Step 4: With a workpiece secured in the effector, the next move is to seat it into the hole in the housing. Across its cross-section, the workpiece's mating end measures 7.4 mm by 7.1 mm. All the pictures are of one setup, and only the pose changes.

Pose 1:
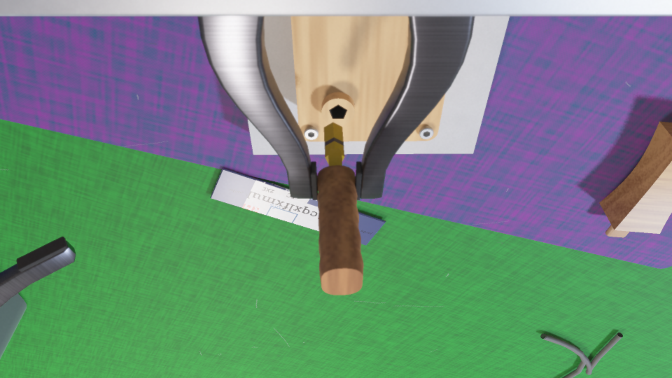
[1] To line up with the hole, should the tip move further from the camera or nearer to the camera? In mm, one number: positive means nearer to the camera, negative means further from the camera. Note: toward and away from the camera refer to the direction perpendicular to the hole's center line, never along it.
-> -1
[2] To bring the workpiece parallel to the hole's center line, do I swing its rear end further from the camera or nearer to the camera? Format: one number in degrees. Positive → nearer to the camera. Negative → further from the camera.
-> +5
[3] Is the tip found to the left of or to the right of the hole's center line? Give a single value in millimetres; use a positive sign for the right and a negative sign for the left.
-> -2
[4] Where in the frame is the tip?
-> (333, 128)
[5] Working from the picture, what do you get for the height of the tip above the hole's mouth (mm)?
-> 12 mm

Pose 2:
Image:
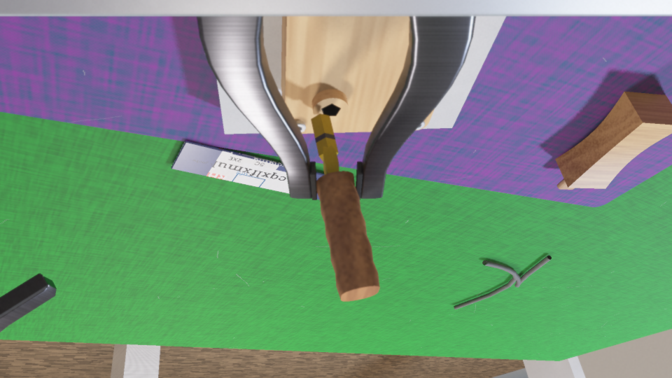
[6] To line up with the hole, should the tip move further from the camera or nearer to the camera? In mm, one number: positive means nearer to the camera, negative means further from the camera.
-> 0
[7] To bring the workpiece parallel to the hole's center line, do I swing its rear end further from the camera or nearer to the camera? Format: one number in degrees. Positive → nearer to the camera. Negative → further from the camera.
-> +7
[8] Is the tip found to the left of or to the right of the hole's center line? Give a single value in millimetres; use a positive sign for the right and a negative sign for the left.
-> -5
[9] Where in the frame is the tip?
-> (320, 119)
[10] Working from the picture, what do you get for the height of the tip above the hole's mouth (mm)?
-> 3 mm

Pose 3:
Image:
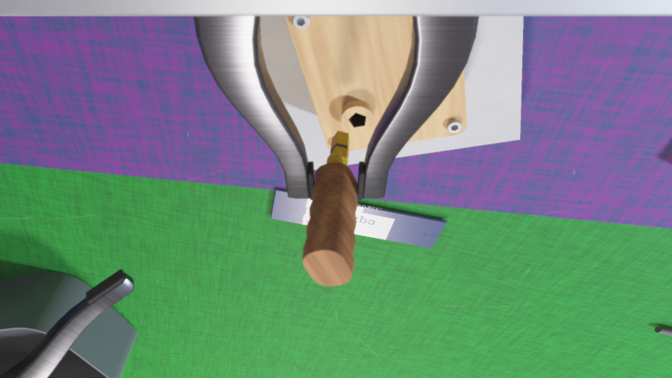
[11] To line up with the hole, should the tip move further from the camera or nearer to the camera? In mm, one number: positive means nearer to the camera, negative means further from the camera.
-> +2
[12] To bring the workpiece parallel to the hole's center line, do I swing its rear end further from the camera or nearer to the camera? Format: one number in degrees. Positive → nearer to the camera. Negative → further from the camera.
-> -3
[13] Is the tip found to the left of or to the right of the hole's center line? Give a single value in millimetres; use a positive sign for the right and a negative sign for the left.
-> -6
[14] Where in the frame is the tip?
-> (341, 137)
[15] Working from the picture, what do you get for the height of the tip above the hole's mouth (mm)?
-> 10 mm

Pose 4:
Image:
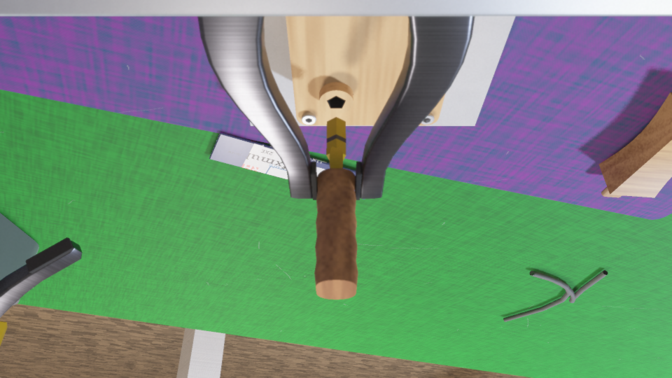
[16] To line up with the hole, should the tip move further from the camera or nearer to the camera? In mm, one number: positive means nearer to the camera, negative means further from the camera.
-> 0
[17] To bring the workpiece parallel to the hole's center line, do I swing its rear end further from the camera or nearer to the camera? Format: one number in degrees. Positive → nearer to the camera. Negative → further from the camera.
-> 0
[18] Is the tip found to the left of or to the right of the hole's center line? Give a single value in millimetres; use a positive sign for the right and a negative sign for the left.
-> 0
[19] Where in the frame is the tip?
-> (336, 123)
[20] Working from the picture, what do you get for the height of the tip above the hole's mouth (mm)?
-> 11 mm
